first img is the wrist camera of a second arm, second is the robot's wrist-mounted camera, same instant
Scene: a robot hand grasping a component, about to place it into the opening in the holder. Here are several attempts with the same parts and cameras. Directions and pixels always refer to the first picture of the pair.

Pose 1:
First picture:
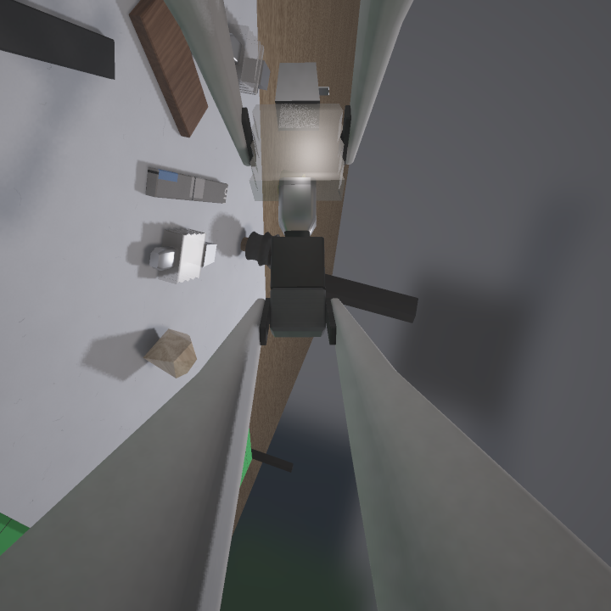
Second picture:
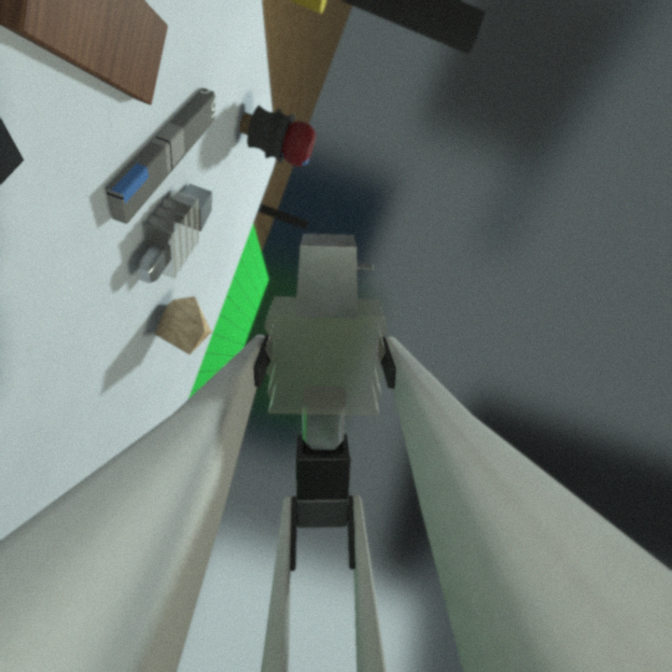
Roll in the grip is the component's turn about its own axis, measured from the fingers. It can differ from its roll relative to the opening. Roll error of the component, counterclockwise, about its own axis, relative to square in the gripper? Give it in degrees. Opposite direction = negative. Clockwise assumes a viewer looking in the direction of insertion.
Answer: 0
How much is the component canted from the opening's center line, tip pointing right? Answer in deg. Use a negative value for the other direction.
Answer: 0
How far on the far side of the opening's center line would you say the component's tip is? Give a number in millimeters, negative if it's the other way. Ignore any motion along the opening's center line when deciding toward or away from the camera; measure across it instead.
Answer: -2.1
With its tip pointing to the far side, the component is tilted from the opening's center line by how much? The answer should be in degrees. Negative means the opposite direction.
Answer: 0
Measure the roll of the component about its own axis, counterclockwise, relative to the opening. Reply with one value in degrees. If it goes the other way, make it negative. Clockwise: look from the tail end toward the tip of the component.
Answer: -2
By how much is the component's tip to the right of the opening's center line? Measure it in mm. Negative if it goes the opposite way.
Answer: -0.1

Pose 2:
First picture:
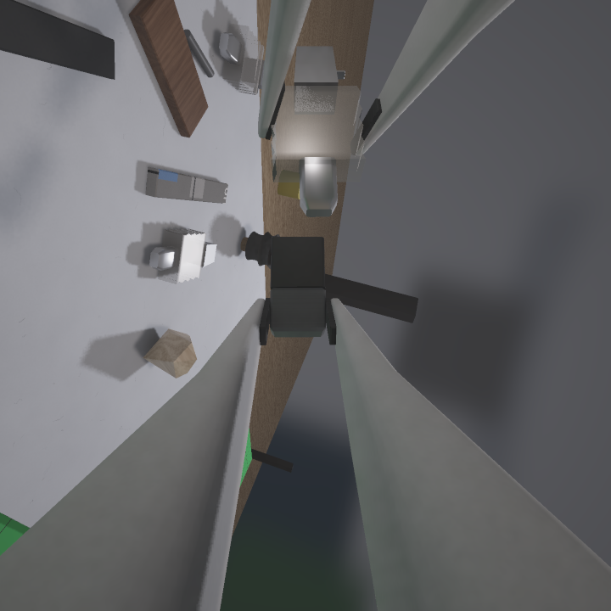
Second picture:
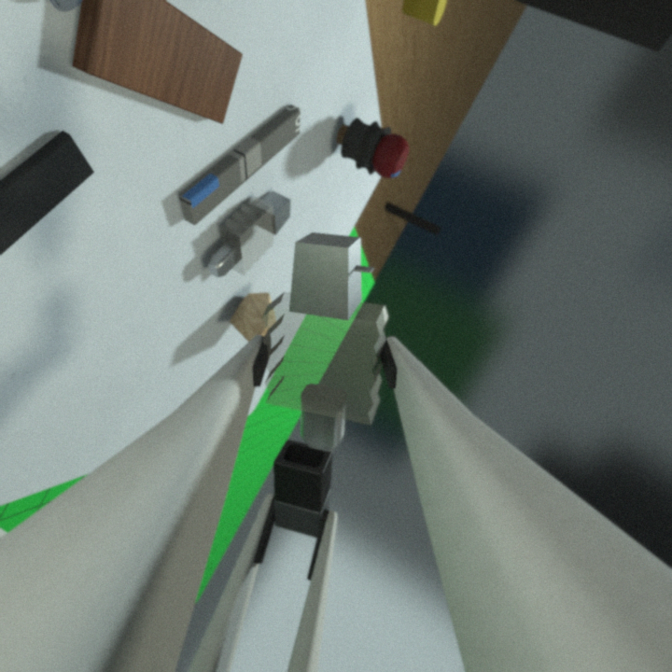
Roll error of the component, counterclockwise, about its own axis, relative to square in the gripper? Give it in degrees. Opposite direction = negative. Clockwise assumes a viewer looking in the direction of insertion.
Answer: -17
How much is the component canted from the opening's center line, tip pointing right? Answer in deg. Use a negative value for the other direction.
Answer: 1
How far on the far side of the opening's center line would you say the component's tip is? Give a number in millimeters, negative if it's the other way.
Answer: -3.3
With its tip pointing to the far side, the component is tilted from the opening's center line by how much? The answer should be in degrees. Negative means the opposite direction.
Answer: 0
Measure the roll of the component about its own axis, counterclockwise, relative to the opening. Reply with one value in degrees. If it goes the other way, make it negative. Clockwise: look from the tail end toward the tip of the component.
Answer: 0
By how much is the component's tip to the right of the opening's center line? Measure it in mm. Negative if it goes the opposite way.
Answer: 7.7

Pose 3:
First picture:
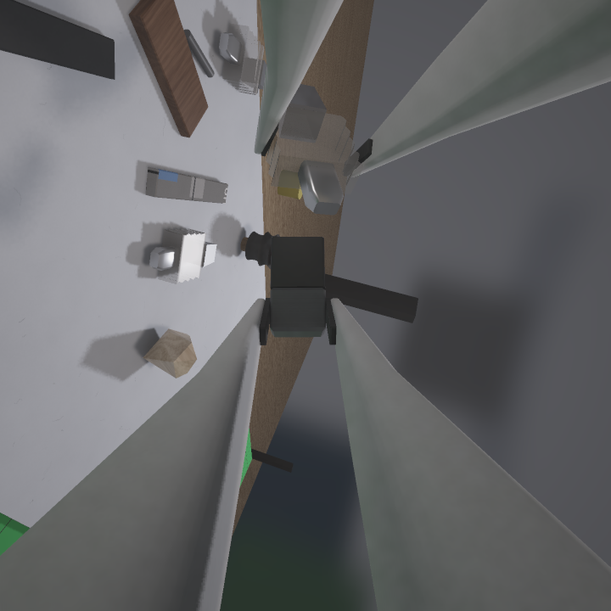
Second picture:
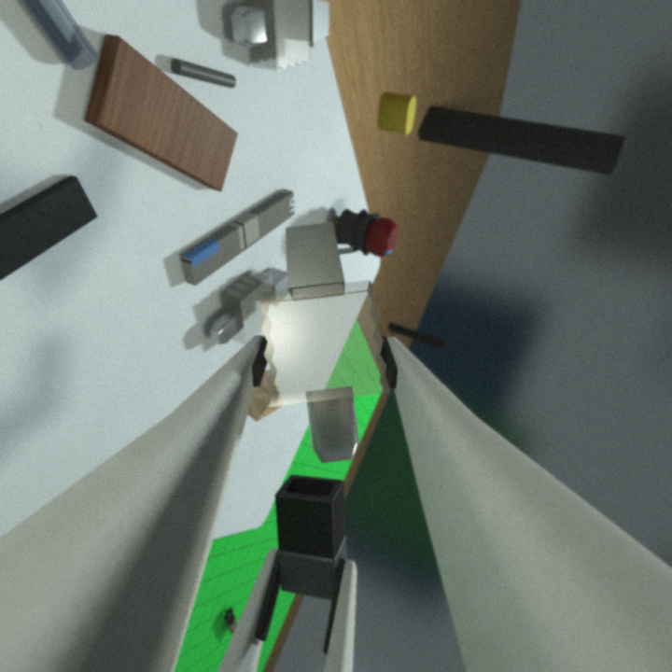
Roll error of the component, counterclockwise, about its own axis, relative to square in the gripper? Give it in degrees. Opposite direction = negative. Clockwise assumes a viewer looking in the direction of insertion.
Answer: -2
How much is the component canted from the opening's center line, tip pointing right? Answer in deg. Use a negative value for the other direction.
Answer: 10
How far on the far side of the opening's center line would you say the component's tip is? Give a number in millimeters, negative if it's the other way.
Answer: -3.9
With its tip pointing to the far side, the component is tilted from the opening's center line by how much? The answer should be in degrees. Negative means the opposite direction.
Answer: -15
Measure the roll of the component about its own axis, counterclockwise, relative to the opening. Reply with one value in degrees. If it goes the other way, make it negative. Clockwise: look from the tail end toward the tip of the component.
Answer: 17
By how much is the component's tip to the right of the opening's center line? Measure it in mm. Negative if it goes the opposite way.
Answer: 10.5

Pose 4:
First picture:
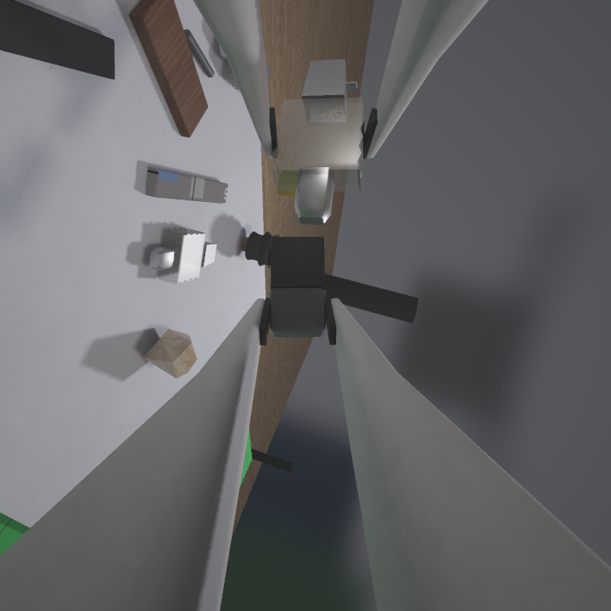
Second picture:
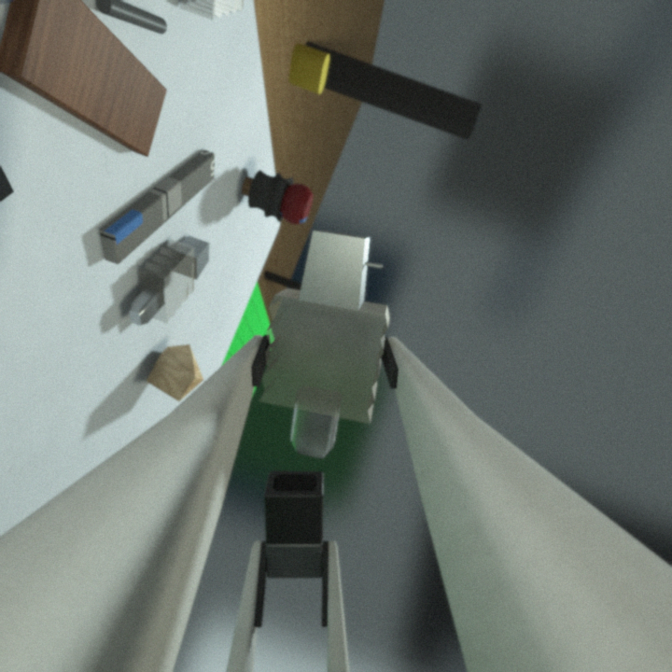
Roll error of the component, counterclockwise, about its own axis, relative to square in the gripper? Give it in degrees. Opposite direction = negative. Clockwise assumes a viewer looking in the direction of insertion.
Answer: -10
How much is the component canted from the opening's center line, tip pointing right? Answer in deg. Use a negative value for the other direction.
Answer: -7
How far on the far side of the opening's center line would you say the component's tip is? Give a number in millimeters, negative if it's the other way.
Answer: 2.2
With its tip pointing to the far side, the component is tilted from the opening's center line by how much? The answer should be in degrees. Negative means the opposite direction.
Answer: 0
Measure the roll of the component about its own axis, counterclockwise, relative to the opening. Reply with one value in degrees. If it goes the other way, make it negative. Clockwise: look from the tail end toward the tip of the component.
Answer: -10
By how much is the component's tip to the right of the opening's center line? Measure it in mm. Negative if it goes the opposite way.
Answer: 5.1

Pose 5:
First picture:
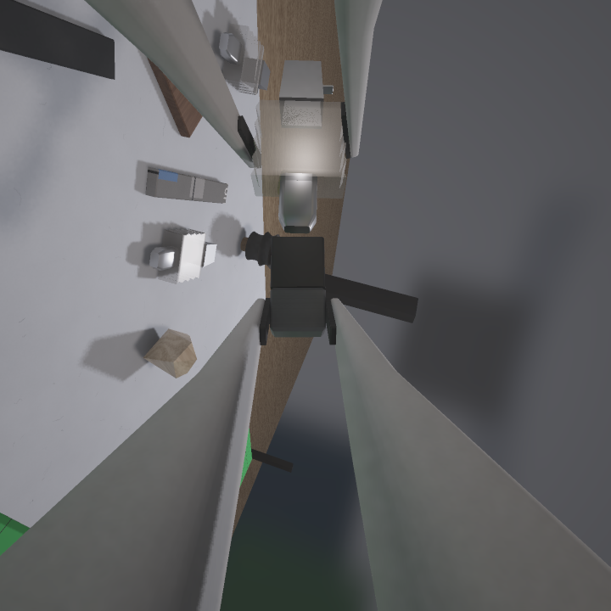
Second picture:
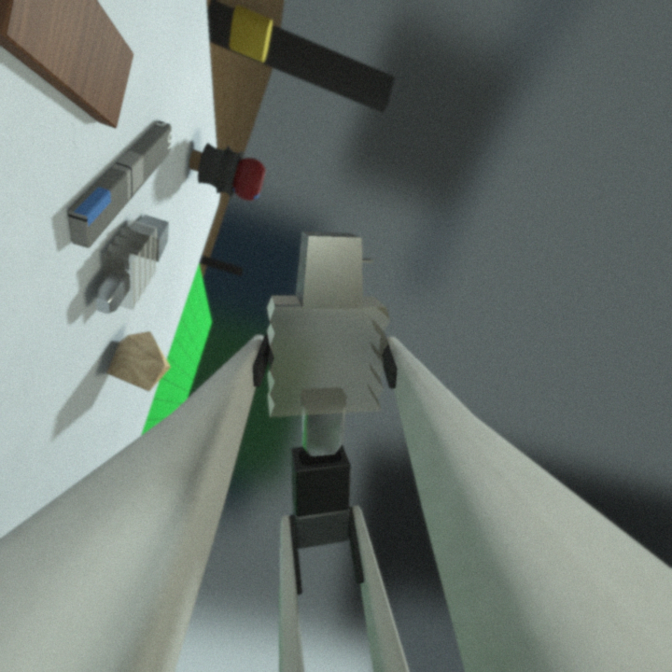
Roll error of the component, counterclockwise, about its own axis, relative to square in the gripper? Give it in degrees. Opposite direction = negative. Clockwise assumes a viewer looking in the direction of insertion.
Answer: 10
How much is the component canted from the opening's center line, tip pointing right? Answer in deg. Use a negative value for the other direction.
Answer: -2
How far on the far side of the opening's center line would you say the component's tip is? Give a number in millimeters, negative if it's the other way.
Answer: -2.9
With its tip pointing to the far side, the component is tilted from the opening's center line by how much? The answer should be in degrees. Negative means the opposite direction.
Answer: -1
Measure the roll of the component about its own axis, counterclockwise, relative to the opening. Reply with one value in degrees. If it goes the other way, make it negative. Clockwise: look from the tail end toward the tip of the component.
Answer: -1
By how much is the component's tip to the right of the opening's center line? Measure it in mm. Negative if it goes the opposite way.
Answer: -0.2
